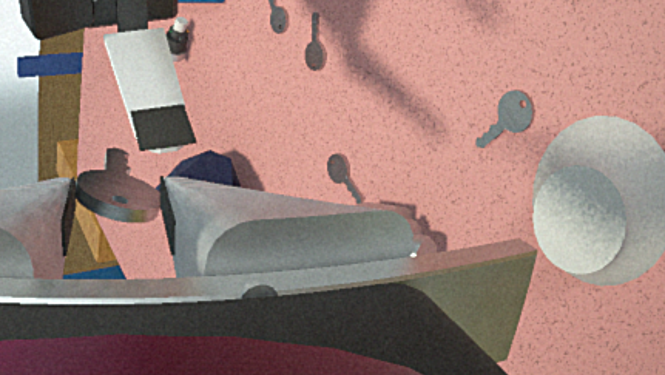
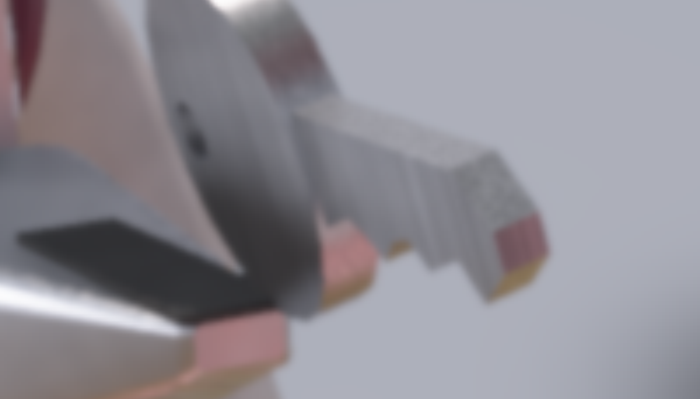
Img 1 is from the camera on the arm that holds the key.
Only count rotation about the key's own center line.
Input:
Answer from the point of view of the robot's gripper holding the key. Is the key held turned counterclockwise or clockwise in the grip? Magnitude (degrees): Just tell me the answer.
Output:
Clockwise, 15°
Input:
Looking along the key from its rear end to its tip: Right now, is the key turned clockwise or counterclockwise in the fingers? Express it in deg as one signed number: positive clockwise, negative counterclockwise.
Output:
15
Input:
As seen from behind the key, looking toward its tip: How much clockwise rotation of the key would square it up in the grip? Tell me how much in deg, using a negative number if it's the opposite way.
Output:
-15
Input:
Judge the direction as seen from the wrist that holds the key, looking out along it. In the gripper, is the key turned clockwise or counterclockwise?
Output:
Clockwise
